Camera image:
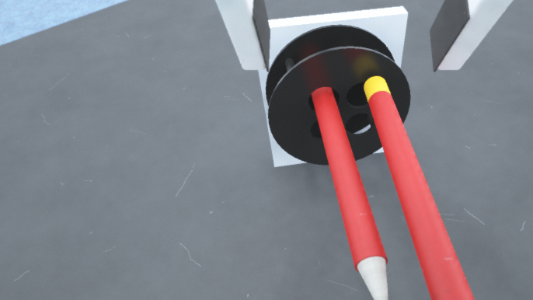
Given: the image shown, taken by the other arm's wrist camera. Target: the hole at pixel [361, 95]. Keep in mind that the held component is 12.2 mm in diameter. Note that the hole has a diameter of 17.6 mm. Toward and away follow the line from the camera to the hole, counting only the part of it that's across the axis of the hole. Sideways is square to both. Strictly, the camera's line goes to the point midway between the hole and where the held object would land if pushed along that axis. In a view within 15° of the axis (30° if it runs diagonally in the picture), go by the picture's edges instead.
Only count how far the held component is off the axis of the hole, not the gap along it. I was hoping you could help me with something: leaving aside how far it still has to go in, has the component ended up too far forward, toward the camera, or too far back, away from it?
forward
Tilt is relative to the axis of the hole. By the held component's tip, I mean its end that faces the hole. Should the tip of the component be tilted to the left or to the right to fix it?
The tip should be tilted to the left.
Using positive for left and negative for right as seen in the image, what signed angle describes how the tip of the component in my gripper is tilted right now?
-3°
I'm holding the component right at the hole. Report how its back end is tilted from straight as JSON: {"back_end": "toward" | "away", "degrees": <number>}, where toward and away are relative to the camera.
{"back_end": "toward", "degrees": 2}
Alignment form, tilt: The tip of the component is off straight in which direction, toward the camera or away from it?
The tip is off straight by 2° away from the camera.
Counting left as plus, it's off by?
-8.9 mm
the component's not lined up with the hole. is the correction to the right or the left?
to the left
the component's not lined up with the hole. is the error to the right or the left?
to the right
